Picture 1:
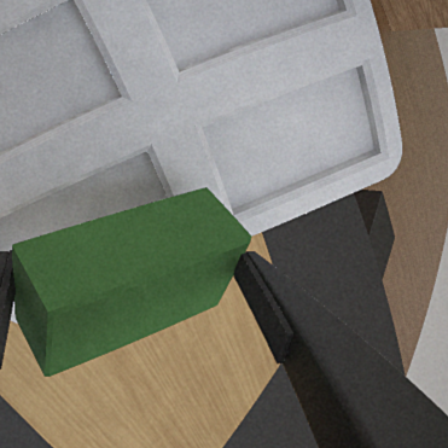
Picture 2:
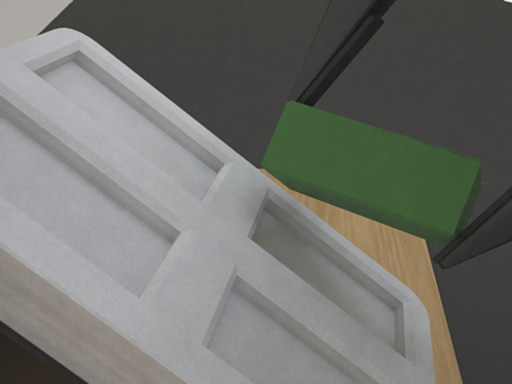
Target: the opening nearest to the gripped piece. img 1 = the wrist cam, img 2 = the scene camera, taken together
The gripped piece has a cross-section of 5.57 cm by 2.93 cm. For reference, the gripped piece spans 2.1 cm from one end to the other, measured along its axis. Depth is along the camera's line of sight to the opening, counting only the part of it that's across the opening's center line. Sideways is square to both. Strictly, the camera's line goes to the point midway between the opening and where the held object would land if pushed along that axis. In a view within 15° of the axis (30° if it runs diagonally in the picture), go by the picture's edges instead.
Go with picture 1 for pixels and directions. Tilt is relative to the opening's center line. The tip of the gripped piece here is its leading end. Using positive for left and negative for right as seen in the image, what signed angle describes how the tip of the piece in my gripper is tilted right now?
25°
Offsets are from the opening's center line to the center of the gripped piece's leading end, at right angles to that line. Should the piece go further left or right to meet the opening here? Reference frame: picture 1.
left
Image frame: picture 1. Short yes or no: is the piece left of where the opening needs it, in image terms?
No
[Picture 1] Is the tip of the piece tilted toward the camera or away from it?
toward
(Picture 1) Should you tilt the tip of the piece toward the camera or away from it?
away
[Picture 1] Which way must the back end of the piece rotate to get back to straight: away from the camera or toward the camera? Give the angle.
Toward the camera, 24°
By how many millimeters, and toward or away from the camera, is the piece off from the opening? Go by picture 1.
5 mm toward the camera.
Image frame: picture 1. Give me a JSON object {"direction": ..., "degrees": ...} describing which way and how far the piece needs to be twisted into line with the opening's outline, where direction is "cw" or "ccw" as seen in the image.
{"direction": "ccw", "degrees": 26}
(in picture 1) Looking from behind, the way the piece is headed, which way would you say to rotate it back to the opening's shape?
Counterclockwise.
